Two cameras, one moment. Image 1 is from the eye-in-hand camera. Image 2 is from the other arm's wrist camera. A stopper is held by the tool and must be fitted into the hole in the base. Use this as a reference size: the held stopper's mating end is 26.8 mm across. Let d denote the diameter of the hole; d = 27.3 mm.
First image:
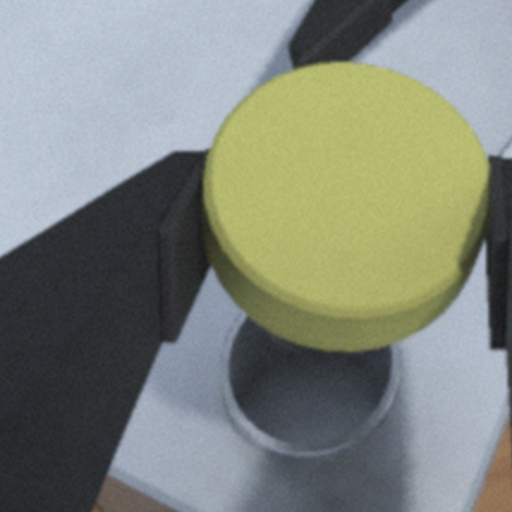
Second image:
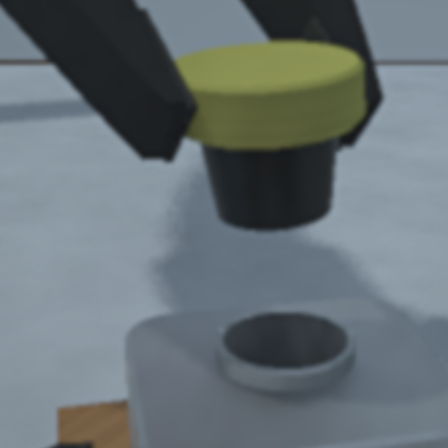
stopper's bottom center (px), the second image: (274, 208)
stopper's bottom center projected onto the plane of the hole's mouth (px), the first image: (327, 366)
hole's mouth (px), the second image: (286, 338)
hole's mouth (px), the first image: (311, 360)
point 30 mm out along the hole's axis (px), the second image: (289, 207)
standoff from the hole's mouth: 3.0 cm
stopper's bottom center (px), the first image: (328, 281)
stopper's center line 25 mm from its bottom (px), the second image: (265, 86)
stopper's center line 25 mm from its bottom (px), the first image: (348, 193)
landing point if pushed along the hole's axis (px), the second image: (273, 340)
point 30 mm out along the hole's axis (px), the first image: (309, 275)
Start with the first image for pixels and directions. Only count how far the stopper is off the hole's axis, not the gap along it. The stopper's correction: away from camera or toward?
Away from the camera.
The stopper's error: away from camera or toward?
Toward the camera.
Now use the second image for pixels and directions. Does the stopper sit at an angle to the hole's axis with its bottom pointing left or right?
right
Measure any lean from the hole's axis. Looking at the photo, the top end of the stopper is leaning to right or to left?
left
